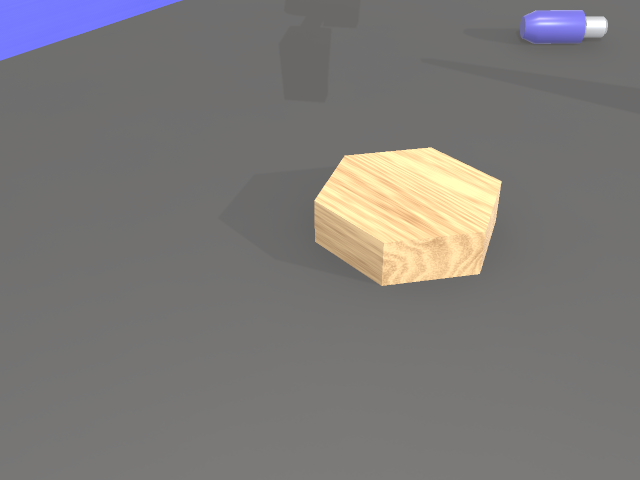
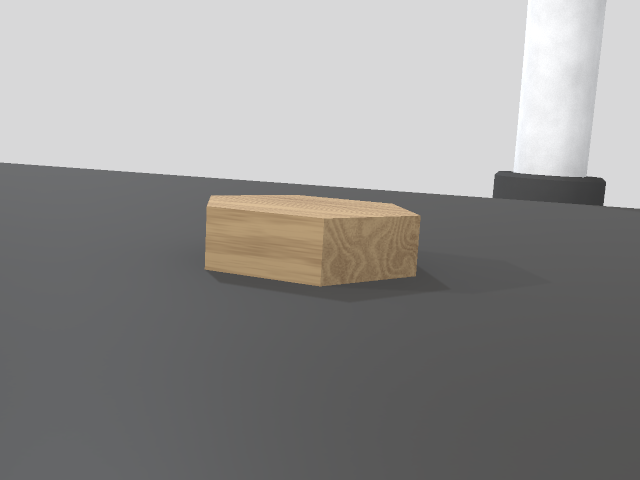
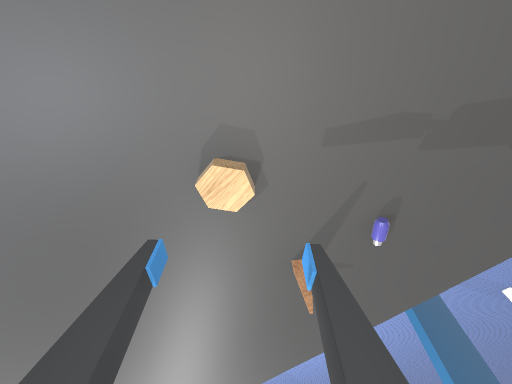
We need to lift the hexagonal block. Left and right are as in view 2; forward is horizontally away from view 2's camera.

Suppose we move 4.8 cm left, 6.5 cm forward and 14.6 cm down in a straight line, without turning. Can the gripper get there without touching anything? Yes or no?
No
